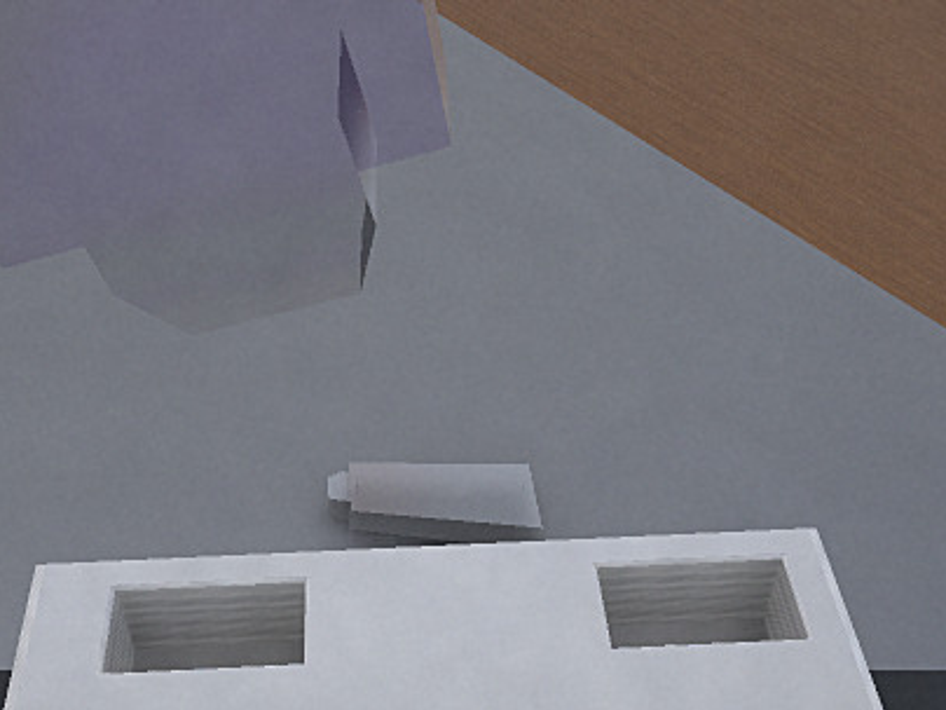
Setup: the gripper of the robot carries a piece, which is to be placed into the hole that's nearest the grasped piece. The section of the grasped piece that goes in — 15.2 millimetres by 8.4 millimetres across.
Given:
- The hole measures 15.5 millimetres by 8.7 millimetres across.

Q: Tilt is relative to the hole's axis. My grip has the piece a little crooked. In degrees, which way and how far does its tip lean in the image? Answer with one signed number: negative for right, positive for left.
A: -15°

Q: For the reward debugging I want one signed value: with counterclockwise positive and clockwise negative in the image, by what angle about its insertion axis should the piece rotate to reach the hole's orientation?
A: 2°

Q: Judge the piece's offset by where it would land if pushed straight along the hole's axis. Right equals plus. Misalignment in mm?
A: 9.1 mm

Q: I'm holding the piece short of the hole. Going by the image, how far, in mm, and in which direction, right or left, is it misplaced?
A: 9.1 mm, right

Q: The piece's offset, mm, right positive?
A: 9.1 mm
